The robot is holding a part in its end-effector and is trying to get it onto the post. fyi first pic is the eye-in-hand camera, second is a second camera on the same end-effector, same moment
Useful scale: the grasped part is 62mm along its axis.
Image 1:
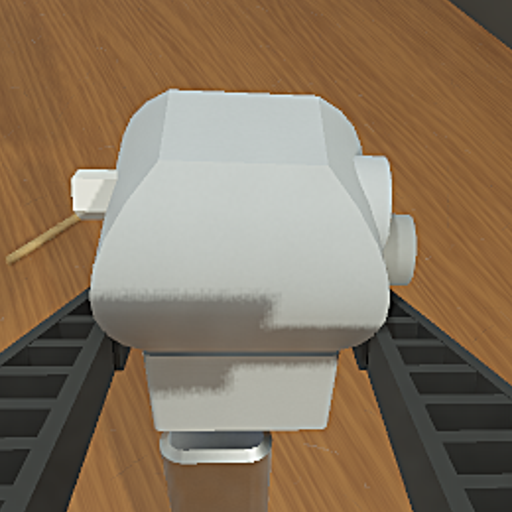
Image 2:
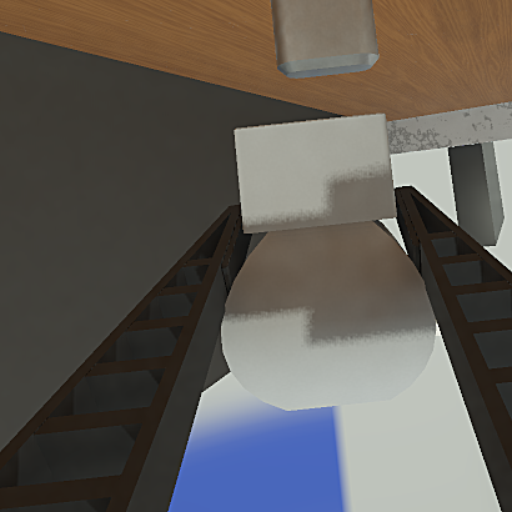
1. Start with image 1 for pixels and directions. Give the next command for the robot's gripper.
Tilt the part's tail end 2.4 degrees toward the viewer, pivoting on its leading end. Shift the part 5.7 mm to the left and 3.9 mm toward the viewer. Then push it straight on.
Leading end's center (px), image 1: (242, 389)
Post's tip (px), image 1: (216, 435)
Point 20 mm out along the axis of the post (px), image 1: (213, 383)
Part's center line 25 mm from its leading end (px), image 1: (242, 307)
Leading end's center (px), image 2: (312, 124)
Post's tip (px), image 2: (329, 71)
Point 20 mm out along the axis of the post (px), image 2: (338, 154)
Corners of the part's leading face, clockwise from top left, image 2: (232, 128), (386, 112), (377, 121), (251, 134)
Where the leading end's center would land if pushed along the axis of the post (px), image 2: (307, 78)
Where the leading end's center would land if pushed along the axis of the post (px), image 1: (242, 419)

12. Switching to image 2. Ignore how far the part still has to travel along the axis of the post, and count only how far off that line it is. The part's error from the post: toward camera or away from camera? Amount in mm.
Away from camera, 4.3 mm.

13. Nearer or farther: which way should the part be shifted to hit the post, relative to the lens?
Nearer

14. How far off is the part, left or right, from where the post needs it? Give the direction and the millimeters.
5.5 mm left

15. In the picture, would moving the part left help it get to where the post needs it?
No
